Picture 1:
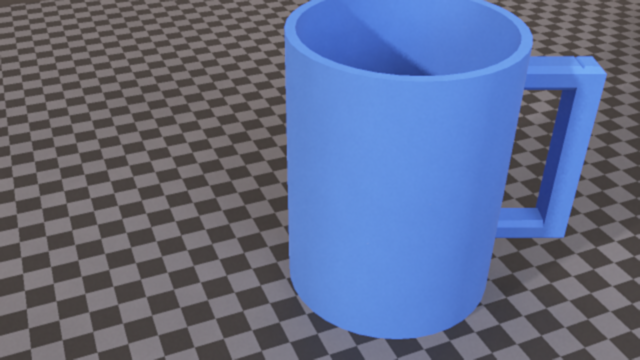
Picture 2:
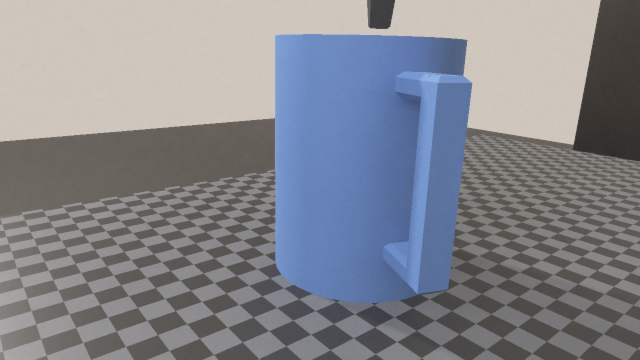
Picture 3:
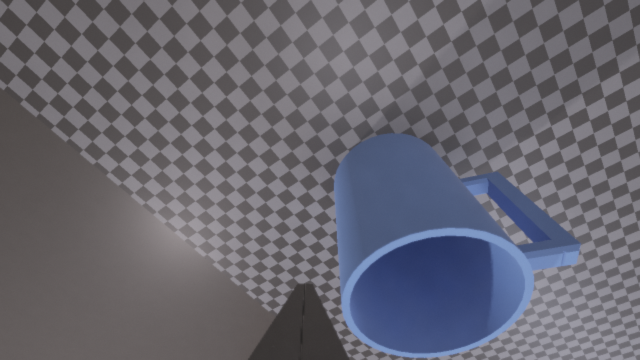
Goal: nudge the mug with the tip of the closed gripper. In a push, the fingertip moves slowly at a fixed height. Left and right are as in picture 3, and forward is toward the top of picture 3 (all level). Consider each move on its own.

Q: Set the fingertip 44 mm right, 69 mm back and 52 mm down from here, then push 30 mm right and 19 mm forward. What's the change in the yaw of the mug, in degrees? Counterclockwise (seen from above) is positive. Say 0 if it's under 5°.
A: 19

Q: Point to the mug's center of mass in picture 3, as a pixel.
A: (412, 219)

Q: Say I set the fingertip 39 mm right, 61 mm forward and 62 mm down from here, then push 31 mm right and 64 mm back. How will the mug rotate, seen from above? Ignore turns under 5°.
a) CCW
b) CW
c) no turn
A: b

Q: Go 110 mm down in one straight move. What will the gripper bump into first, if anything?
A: The mug
